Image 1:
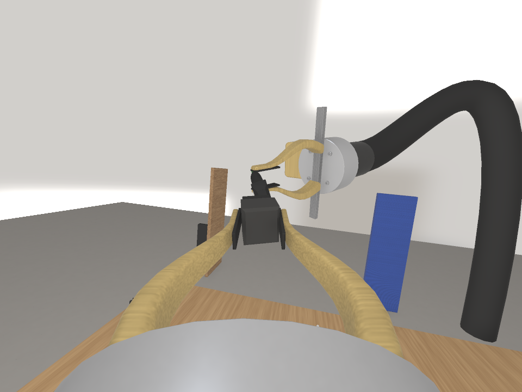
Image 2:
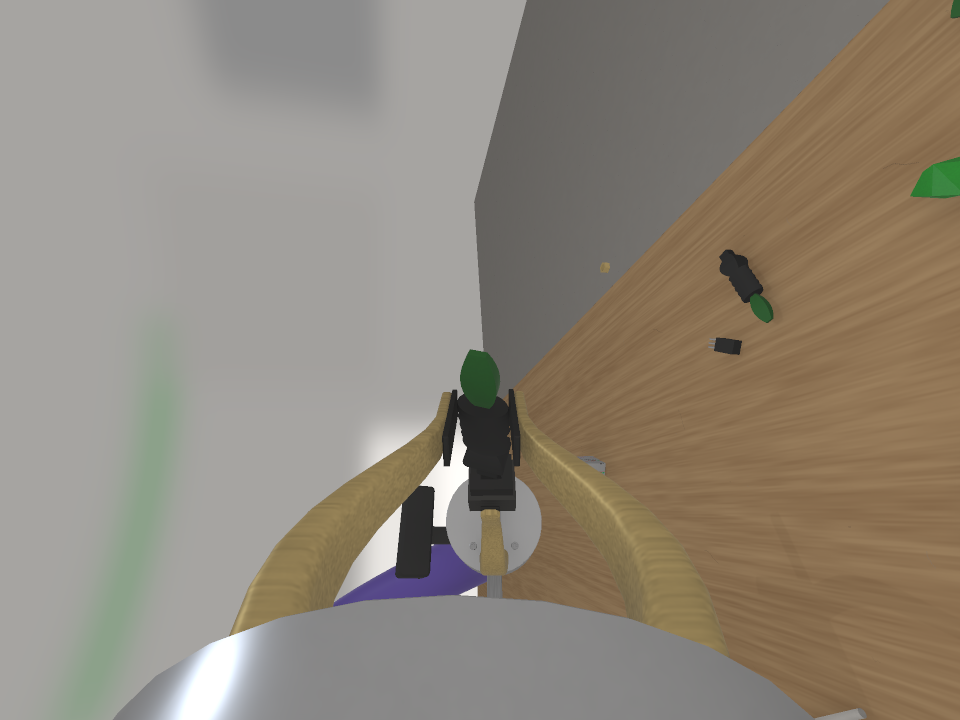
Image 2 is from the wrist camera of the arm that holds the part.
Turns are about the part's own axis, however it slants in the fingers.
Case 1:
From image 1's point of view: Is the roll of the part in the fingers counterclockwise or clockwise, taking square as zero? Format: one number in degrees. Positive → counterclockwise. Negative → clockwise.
16
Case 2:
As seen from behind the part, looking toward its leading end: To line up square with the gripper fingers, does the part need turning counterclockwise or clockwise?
counterclockwise
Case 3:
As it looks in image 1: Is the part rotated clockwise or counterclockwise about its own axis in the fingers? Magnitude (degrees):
counterclockwise, 16 deg
